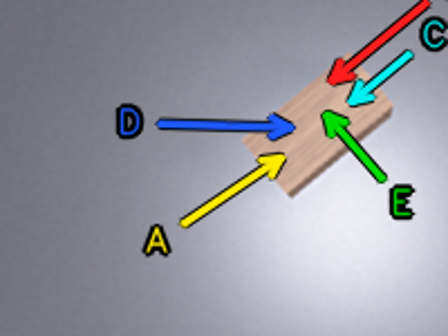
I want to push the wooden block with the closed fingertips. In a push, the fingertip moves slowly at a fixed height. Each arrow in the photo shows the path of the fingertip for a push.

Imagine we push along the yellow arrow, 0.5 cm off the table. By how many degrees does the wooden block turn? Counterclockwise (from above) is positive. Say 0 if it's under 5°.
0

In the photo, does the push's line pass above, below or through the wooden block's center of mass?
Through it

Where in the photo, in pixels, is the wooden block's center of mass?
(319, 128)
